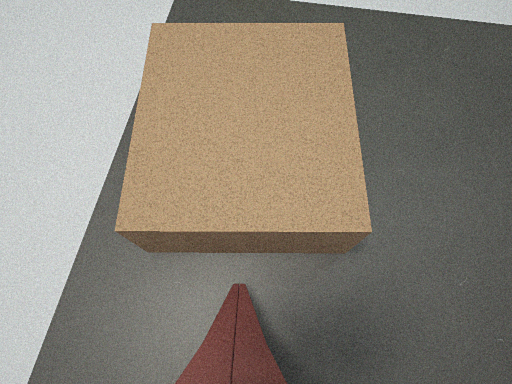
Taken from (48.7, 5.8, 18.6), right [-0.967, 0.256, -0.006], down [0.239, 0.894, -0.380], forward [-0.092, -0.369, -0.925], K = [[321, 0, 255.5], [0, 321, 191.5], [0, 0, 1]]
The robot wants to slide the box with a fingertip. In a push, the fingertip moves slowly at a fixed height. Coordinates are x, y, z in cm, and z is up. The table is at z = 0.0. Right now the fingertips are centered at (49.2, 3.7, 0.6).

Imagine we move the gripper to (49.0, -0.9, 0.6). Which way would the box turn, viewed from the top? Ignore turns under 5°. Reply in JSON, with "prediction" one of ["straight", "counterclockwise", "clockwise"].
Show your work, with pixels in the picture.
The push goes from (239, 286) to (225, 207).
In the picture, it goes mostly up.
The center of mass is at (246, 136). Projected to the push's height, it's at (247, 150).
The push's line passes left of the center of mass.
Pushing up, left of the center of mass, turns it clockwise.
Answer: {"prediction": "clockwise"}
